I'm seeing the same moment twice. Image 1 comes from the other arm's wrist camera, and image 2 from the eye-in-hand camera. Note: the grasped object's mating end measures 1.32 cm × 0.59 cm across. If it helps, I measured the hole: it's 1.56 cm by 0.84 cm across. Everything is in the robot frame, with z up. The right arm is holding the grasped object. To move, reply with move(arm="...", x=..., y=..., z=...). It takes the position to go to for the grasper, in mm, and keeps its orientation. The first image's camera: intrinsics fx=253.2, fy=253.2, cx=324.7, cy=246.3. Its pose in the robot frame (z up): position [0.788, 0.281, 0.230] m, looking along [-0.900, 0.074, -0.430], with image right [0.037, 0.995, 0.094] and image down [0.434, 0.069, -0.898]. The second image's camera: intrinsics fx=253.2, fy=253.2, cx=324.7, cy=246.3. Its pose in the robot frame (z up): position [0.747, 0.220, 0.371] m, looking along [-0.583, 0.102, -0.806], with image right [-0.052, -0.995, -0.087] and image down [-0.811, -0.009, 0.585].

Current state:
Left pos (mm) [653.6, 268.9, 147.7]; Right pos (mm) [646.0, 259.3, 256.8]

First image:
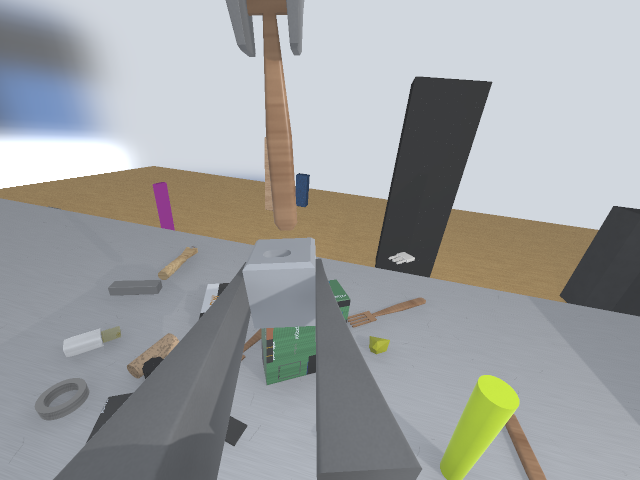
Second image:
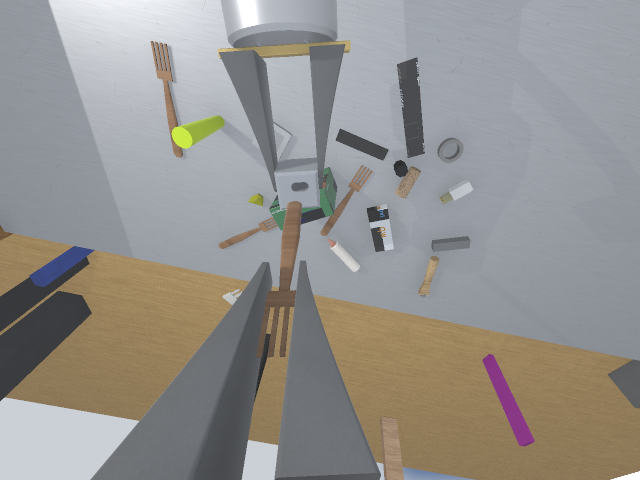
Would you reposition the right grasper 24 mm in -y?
move(arm="right", x=646.0, y=235.3, z=256.8)
